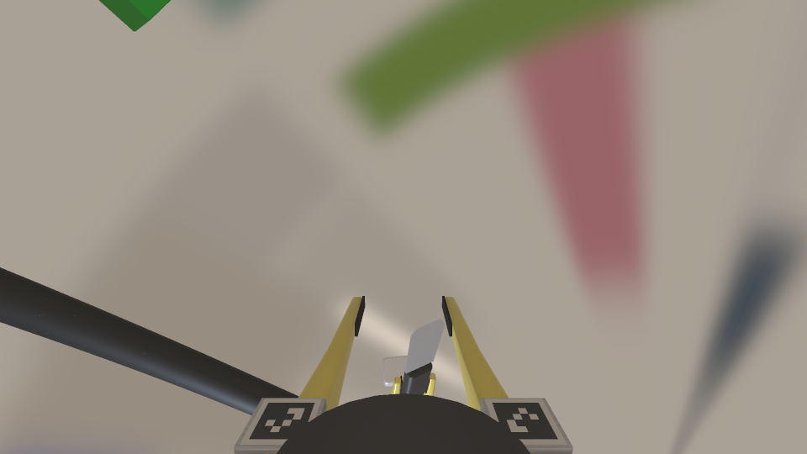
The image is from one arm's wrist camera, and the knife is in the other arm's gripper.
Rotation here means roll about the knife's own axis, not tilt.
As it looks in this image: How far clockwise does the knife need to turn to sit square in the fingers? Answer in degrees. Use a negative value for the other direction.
18
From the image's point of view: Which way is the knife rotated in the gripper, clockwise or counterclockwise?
counterclockwise
